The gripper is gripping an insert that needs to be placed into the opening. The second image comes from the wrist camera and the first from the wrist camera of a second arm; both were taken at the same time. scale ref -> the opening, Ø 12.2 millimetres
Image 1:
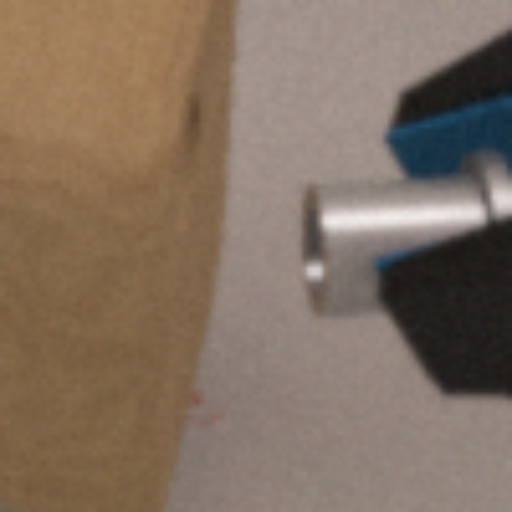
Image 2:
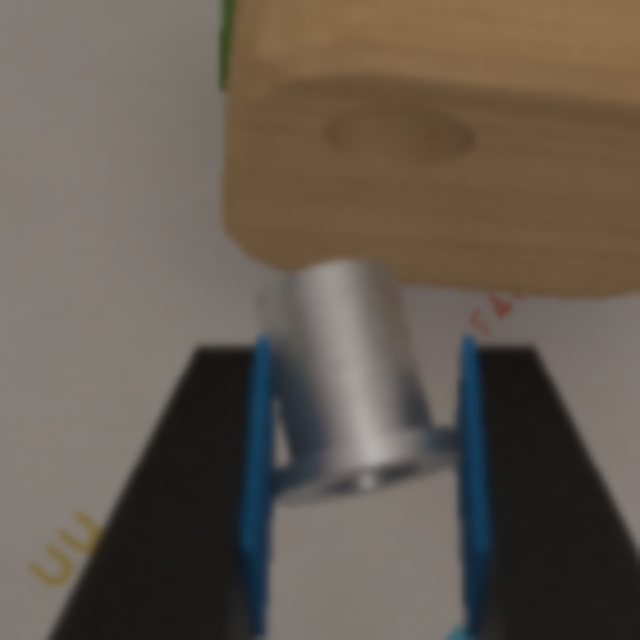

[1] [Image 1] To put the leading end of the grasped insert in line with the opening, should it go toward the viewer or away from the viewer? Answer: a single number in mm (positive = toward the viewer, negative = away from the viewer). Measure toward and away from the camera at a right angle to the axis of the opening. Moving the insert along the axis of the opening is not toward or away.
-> -2
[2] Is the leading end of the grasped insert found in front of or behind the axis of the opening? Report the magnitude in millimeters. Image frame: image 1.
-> 2 mm in front
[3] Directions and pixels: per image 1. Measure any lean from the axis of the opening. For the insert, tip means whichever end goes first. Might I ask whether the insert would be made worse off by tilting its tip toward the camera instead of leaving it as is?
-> Yes
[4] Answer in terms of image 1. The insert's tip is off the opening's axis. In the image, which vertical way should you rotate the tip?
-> Up
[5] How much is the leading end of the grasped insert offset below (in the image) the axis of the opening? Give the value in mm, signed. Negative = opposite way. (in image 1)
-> +6
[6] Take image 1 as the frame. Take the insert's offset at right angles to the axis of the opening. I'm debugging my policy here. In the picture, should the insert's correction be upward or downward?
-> Upward
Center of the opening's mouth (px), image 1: [189, 161]
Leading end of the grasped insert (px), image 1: [313, 251]
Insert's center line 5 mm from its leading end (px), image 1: [370, 248]
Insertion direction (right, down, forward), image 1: [-0.98, -0.12, 0.16]
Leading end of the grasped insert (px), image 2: [323, 286]
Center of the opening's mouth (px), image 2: [400, 138]
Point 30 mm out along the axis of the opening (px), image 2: [383, 502]
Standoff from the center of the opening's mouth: 12 mm
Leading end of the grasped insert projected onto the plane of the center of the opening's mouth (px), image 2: [331, 152]
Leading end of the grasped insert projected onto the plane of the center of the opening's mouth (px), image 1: [178, 234]
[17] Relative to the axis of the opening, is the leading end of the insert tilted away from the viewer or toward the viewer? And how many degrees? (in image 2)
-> 2° toward
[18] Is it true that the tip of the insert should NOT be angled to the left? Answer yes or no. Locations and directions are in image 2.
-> yes
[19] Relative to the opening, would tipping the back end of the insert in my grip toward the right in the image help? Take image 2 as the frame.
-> No
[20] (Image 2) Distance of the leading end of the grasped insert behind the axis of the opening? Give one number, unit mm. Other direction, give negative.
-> +4
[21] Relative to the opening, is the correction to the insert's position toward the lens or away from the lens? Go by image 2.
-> Toward the lens
